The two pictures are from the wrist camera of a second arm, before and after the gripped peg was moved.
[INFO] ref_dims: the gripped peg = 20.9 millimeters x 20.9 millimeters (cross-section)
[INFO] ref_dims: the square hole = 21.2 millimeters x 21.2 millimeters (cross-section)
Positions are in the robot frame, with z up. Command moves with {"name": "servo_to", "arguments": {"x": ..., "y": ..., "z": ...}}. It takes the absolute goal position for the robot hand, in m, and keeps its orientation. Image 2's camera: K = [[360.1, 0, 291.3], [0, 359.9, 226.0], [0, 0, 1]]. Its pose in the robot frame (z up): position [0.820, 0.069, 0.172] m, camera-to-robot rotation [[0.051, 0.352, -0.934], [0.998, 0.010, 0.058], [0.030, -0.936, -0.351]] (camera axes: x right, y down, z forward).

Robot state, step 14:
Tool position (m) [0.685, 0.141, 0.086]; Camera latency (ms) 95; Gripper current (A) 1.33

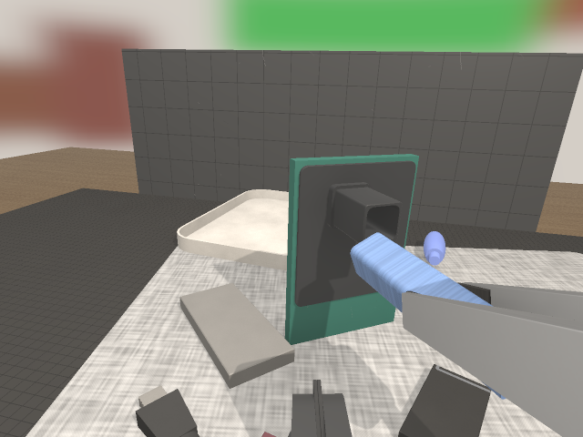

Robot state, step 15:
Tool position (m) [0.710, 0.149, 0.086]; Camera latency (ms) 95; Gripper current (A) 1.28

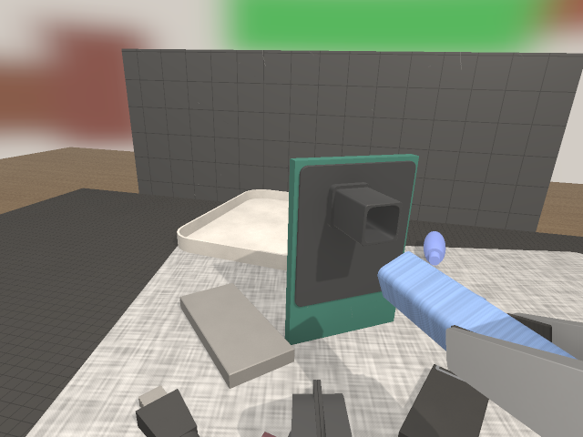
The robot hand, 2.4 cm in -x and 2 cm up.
{"name": "servo_to", "arguments": {"x": 0.686, "y": 0.149, "z": 0.106}}
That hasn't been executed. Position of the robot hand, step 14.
[0.685, 0.141, 0.086]
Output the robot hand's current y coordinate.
0.149 m
